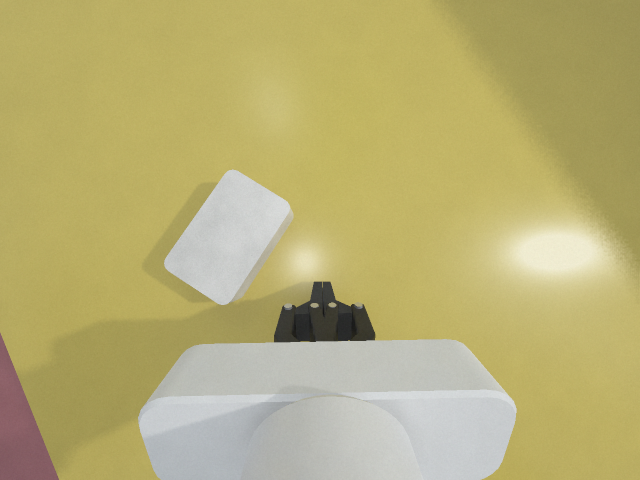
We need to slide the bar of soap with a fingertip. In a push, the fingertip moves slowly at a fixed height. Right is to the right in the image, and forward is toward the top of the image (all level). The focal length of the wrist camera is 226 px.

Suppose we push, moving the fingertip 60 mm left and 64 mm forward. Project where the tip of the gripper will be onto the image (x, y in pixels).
(243, 208)

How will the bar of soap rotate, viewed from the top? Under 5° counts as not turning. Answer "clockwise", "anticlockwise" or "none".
anticlockwise
